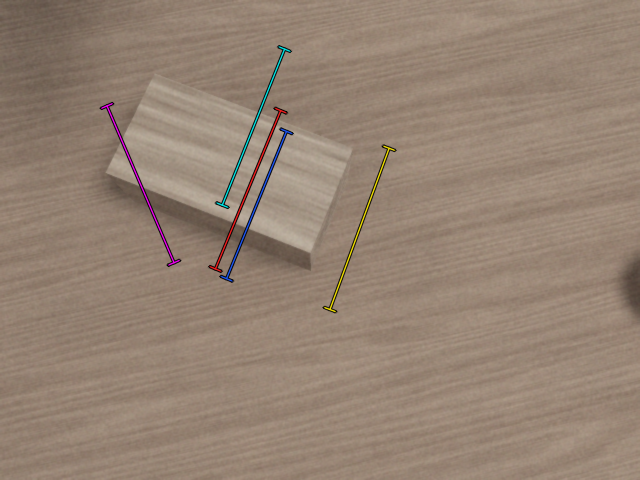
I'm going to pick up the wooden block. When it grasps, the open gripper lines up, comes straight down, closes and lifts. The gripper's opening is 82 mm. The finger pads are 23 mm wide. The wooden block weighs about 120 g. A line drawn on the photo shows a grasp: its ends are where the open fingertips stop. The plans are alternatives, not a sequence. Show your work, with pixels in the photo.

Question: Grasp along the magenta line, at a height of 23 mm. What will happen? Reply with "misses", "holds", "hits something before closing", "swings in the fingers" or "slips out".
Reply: Open fingertips: [106, 105] and [174, 262]
Way in: clear.
The fingers overlap it by 21 mm from their tips.
They meet a corner or a slope.
That's too steep for friction to hold.
Answer: slips out

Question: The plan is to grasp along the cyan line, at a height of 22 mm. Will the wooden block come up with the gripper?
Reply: Open fingertips: [222, 205] and [284, 49]
Way in: a finger hits the wooden block at [240, 201].
Answer: No.
